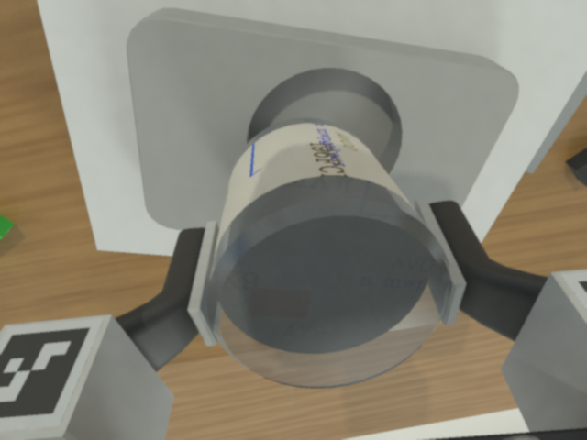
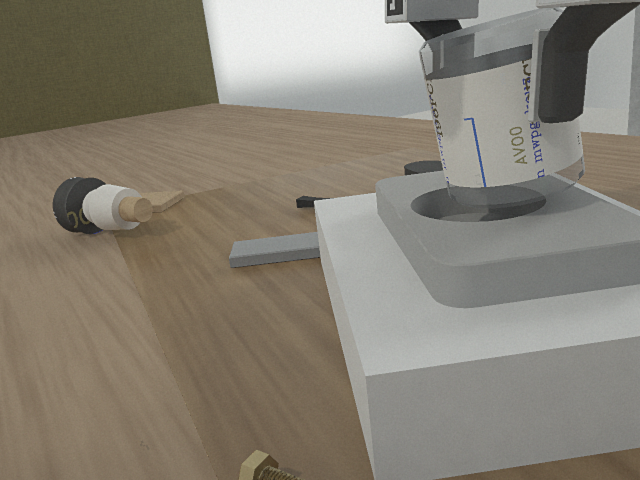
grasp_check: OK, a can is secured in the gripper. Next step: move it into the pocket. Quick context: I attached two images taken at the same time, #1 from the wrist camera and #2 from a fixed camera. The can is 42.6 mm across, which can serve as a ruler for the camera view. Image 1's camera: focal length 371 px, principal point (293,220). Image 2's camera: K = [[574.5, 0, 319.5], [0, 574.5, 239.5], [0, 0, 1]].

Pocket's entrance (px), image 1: (324,148)
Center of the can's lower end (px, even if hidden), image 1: (303,189)
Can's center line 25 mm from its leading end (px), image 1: (313,234)
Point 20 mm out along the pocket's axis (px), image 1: (333,186)
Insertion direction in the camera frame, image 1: [-0.04, -0.62, 0.78]
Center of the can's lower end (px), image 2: (514,185)
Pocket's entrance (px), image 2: (476,201)
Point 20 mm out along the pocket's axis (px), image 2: (474,142)
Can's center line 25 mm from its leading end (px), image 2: (502,111)
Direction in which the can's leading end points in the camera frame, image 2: [0.27, 0.91, 0.32]
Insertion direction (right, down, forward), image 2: [0.11, 0.94, 0.33]
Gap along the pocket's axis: 4.8 mm
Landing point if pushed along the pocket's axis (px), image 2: (514,199)
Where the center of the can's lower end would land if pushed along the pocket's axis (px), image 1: (302,180)
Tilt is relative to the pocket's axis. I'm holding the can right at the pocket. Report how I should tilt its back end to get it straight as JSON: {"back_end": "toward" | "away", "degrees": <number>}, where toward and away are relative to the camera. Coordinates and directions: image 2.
{"back_end": "away", "degrees": 3}
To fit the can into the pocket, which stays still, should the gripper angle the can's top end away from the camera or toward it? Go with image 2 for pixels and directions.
Angle the top end 3 degrees away from the camera.
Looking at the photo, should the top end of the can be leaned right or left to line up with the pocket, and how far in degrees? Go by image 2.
Right, 9°
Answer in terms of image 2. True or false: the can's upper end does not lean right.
true
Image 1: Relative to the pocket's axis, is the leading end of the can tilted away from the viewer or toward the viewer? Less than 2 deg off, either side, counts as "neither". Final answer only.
Away
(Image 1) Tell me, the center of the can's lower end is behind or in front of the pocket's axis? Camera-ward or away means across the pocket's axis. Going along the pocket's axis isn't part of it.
Behind
